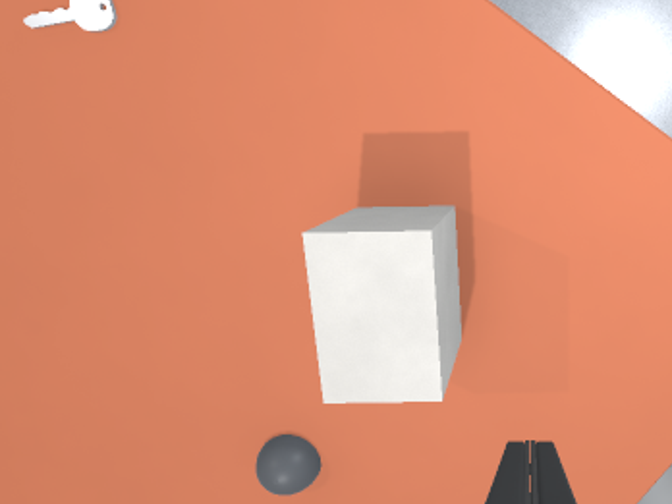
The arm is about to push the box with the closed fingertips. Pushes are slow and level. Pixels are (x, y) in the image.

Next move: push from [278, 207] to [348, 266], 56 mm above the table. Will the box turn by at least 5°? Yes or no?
Yes
